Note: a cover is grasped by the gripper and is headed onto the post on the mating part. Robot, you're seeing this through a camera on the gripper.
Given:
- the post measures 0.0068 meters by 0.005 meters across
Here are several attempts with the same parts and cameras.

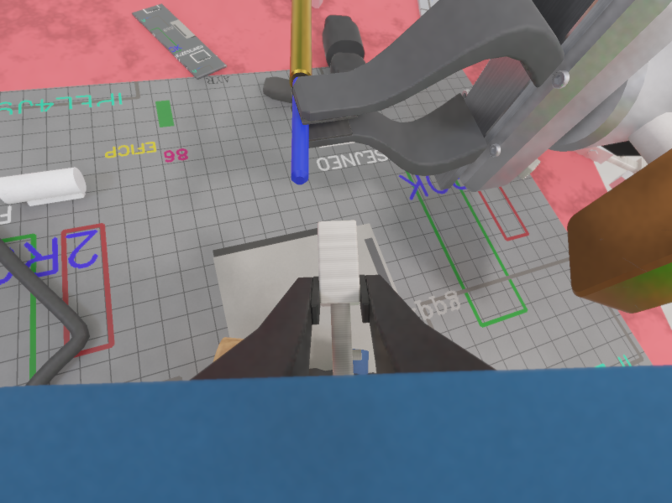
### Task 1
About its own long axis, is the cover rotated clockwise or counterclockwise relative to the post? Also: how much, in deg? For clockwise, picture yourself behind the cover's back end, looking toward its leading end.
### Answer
Counterclockwise, 9°
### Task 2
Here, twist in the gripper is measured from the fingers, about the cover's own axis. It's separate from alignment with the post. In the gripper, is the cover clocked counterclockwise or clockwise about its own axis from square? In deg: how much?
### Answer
0°
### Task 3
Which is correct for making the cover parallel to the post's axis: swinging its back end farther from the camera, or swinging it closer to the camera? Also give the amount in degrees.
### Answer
Closer, 8°
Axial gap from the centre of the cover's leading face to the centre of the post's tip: 14 mm

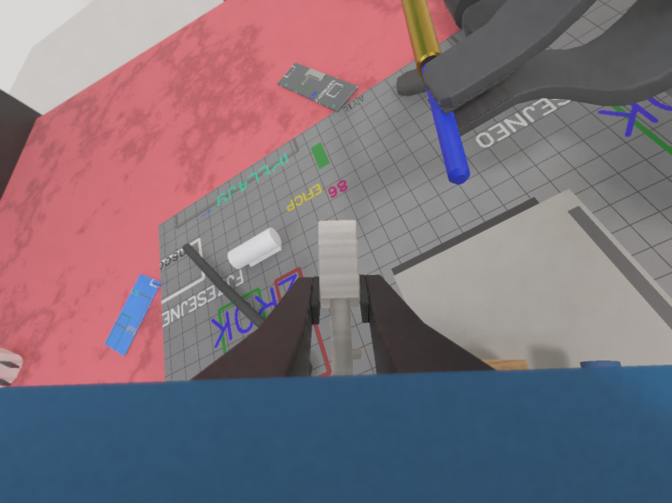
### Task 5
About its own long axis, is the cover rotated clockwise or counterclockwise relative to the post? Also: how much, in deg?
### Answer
Clockwise, 24°
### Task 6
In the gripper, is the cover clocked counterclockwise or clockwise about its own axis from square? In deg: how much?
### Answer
0°
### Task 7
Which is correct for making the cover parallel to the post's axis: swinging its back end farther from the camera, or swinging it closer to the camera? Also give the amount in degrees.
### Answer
Closer, 1°
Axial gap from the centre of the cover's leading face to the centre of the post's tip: 2 mm

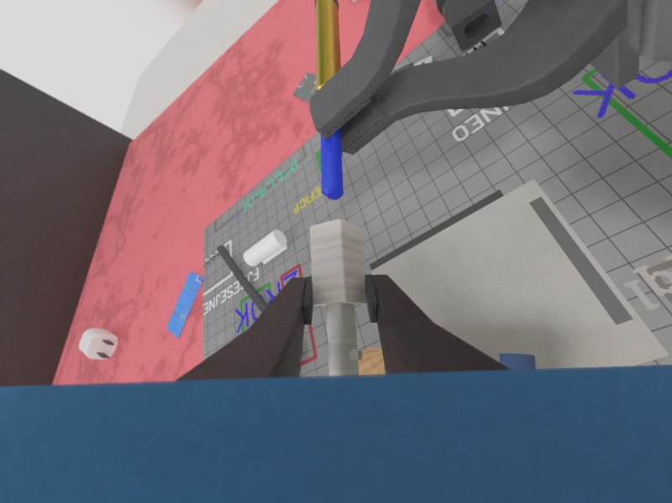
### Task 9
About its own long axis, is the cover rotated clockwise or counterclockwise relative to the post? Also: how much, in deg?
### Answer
Clockwise, 6°
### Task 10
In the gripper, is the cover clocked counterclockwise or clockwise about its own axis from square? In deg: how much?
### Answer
Counterclockwise, 31°
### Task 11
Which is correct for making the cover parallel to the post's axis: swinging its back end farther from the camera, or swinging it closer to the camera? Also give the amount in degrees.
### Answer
Closer, 7°
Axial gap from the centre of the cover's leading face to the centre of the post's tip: 9 mm

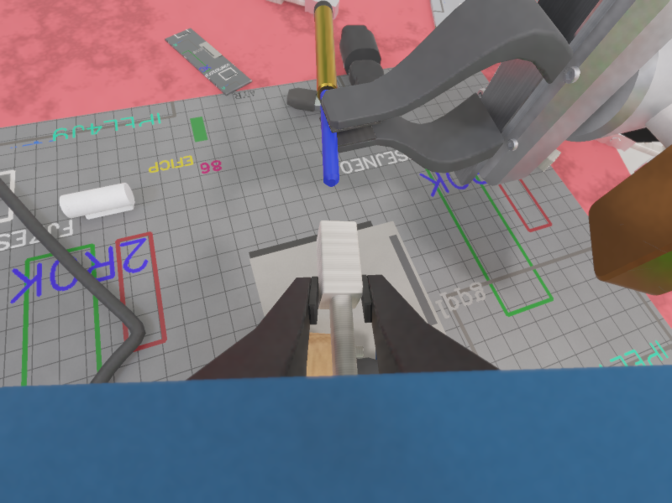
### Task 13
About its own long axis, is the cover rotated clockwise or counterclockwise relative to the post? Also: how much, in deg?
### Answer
Clockwise, 4°
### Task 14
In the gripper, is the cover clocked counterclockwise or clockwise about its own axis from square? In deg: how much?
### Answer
Clockwise, 9°
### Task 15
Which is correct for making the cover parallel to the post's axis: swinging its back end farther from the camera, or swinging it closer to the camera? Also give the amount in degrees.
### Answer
Farther, 7°
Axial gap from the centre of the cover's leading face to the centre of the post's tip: 19 mm

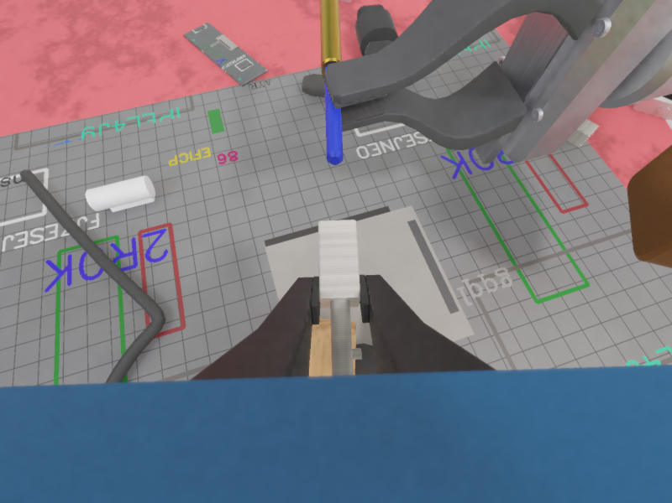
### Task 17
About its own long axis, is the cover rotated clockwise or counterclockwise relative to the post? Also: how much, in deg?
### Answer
0°
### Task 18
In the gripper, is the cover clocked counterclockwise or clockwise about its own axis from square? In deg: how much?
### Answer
0°
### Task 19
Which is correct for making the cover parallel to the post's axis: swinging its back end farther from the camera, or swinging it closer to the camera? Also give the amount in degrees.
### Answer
0°
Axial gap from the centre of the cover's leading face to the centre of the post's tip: 23 mm
